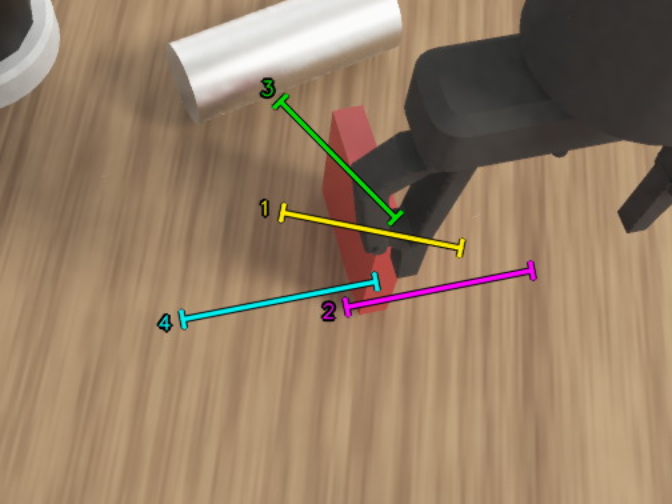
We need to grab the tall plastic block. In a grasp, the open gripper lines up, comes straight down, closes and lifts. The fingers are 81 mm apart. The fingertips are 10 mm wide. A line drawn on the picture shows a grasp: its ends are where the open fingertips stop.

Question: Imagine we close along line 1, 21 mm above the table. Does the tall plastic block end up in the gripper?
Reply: Yes
